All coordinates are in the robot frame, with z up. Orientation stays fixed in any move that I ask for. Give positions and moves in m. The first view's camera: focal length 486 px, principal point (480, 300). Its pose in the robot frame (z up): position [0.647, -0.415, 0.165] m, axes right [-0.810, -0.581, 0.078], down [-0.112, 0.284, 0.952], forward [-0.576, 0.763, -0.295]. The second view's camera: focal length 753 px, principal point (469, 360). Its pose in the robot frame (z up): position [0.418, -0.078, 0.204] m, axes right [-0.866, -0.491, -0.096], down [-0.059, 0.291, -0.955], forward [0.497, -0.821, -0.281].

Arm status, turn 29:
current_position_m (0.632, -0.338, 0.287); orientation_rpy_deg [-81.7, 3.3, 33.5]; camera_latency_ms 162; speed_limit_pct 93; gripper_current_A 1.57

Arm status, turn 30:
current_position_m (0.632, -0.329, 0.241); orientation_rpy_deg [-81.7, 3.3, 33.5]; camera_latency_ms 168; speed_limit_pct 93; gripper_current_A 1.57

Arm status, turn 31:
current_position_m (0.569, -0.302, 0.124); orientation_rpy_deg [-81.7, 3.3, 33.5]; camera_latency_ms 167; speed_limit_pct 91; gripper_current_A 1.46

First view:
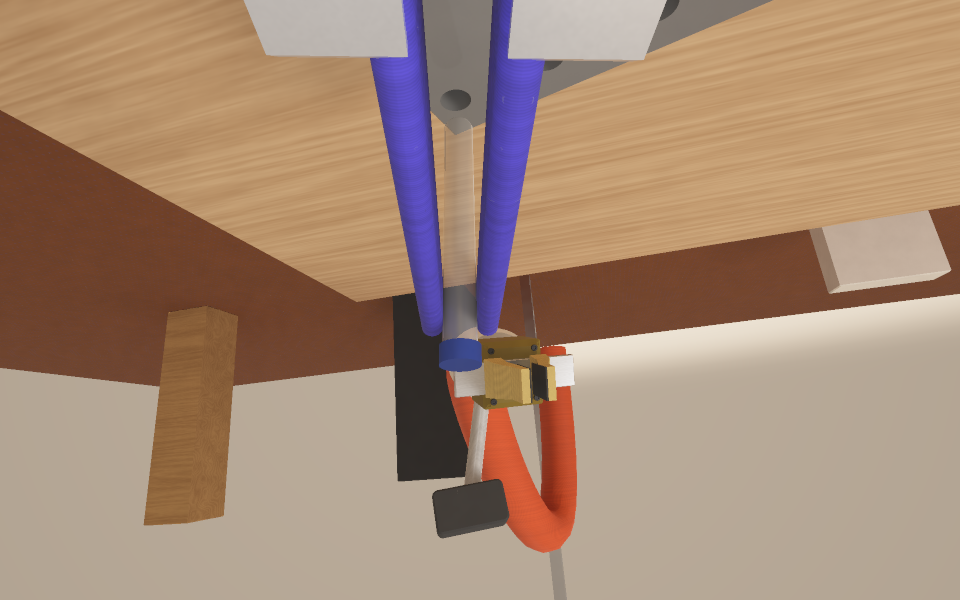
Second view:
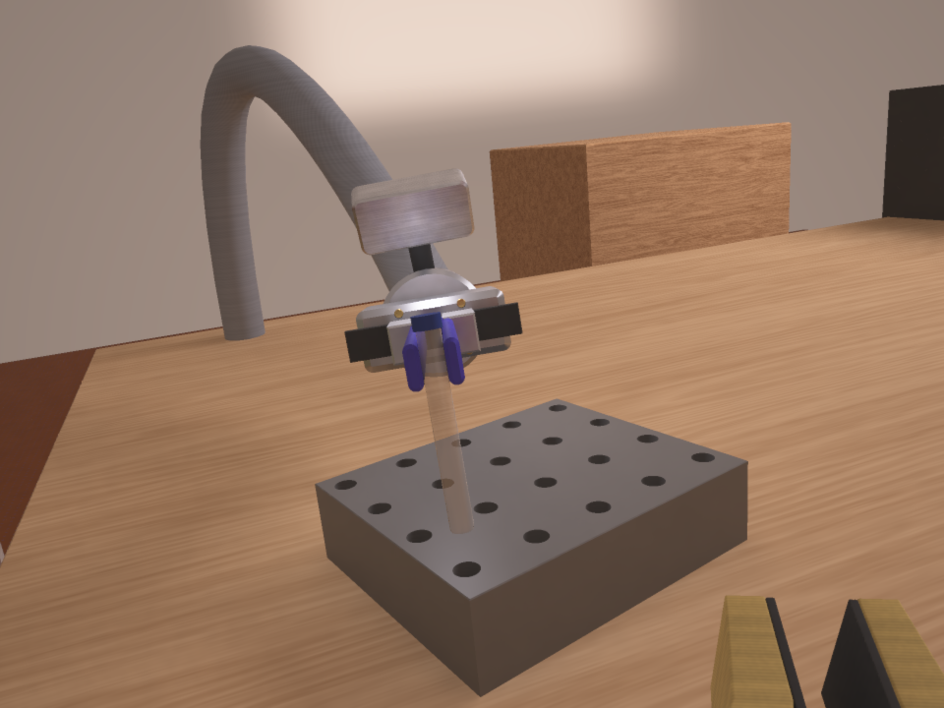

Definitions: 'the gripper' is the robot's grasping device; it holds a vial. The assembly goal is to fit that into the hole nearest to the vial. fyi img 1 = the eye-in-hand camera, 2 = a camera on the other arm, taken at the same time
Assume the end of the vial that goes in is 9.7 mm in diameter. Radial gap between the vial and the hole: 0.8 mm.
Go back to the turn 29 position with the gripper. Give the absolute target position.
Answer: (0.632, -0.338, 0.287)
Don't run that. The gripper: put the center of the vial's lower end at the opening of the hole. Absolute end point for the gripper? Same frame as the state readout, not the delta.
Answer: (0.566, -0.298, 0.109)
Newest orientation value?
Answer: [-81.7, 3.3, 33.5]
